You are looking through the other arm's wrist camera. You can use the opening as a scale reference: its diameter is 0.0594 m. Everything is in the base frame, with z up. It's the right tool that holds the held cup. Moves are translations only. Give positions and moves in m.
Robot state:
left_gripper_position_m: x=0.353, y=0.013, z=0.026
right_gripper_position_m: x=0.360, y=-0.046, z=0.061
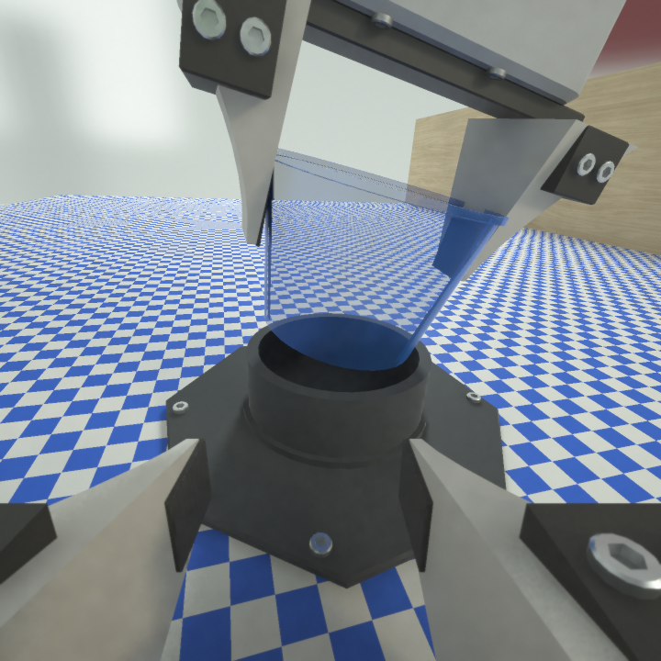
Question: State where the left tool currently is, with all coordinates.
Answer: x=0.353, y=0.013, z=0.026
